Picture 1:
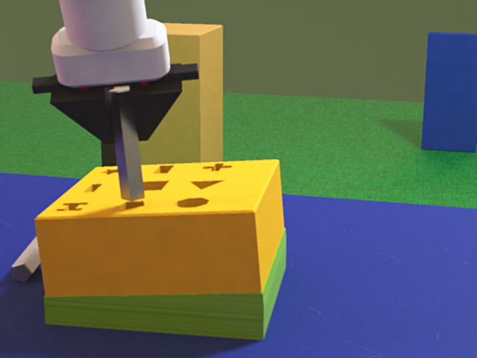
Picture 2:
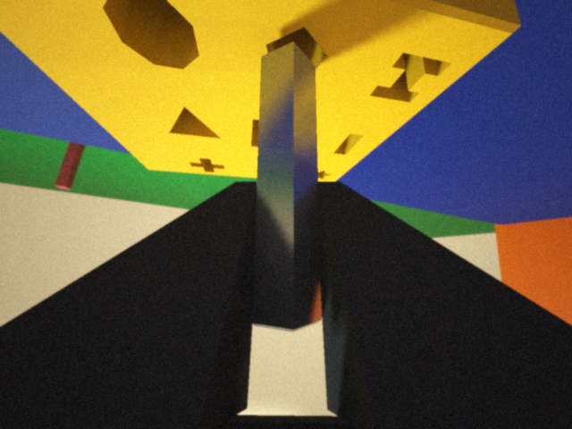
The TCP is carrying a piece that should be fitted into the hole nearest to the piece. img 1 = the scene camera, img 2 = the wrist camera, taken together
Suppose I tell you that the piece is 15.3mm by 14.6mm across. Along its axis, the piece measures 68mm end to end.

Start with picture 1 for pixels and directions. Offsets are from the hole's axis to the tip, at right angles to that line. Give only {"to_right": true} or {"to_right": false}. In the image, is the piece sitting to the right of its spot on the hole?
{"to_right": true}
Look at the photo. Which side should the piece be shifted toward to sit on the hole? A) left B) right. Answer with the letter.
A
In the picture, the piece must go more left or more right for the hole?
More left
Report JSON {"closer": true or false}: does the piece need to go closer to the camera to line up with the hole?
{"closer": false}
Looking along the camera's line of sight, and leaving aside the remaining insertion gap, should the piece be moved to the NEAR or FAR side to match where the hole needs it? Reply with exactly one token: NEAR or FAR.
FAR
